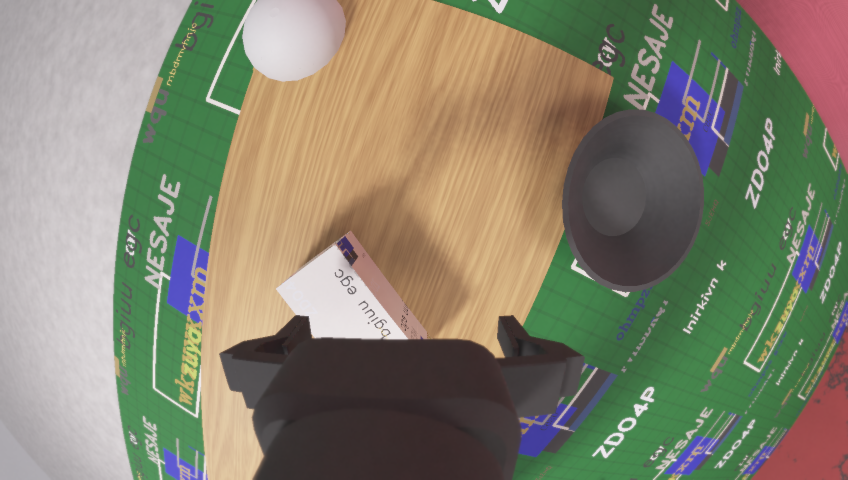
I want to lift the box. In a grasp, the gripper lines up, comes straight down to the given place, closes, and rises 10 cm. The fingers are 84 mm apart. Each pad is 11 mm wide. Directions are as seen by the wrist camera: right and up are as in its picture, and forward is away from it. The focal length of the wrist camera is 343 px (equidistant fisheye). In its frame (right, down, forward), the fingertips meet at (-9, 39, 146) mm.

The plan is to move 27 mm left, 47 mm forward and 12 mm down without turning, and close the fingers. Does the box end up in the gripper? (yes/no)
yes

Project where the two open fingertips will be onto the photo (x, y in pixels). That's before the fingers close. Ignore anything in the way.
(295, 324) and (433, 327)

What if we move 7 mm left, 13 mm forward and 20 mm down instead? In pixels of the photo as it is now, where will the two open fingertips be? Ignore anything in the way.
(308, 357) and (476, 359)

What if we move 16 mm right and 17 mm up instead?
(343, 291) and (533, 289)

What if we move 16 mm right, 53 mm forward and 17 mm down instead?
(364, 333) and (503, 331)

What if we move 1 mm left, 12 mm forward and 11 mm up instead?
(316, 297) and (490, 297)

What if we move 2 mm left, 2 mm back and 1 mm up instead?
(305, 326) and (494, 327)

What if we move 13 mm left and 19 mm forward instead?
(298, 316) and (463, 318)

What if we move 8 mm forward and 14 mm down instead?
(317, 350) and (492, 351)

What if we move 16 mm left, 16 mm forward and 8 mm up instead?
(289, 302) and (457, 303)
